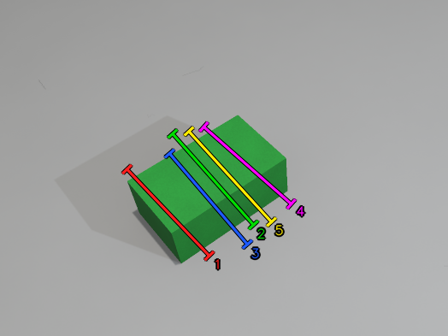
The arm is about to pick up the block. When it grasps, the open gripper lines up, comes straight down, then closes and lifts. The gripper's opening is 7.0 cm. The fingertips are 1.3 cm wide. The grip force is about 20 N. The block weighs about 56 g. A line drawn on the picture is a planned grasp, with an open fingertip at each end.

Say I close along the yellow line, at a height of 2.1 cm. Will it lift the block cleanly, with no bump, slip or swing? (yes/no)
yes
